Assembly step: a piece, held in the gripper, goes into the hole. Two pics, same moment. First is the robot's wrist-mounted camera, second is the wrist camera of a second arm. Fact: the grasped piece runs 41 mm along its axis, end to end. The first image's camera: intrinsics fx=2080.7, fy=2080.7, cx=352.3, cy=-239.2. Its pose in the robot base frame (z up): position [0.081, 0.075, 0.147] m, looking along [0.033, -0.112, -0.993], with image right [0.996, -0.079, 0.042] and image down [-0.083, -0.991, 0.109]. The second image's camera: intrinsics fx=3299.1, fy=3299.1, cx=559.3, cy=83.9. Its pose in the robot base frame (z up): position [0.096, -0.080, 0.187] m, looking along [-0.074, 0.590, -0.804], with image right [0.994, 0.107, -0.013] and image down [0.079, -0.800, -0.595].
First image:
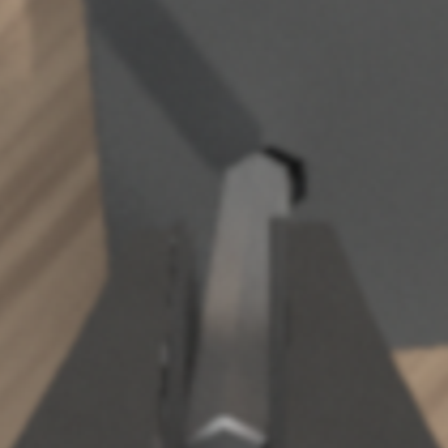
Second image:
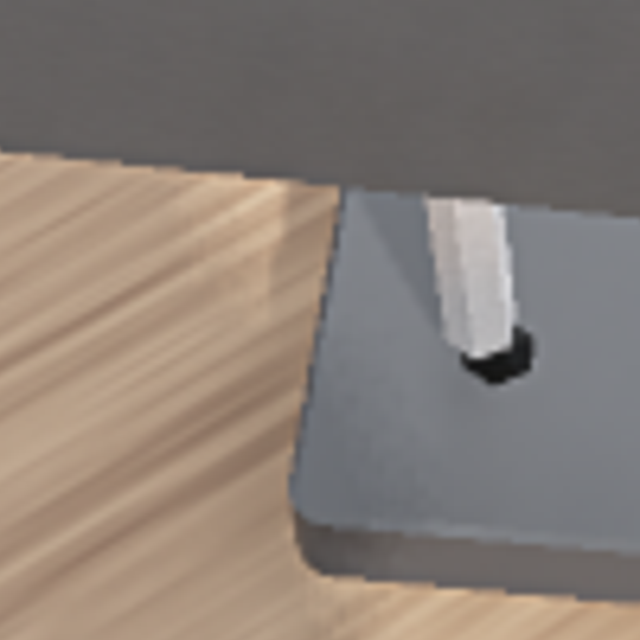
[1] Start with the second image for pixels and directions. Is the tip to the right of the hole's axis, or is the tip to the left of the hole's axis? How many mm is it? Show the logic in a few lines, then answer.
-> Tip at (481, 330), hole at (497, 351)
Gap along the axis ≈ 1.7 mm
Pushed straight in, it lands at (482, 344)
Its miss has a component of 15.3 px left
Scale that way ≈ 15.63 px/mm
Offset = 15.3 / 15.63 = 1.0 mm
Final answer: 1.0 mm left

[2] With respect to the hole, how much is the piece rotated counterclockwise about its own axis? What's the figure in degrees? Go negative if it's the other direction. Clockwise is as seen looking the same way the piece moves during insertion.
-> -2

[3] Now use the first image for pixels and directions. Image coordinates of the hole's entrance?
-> (273, 181)

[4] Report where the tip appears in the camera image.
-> (257, 184)

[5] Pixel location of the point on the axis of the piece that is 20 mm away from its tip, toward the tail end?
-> (244, 296)

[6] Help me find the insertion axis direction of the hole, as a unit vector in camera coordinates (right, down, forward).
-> [-0.04, -0.11, 0.99]

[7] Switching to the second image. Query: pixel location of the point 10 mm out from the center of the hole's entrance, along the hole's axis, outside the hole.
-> (493, 265)

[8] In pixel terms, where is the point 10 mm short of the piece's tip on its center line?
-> (470, 244)

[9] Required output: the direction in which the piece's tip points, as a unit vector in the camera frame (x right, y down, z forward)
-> [0.05, 0.59, 0.81]

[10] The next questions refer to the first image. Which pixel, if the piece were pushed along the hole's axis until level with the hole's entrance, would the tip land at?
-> (257, 177)
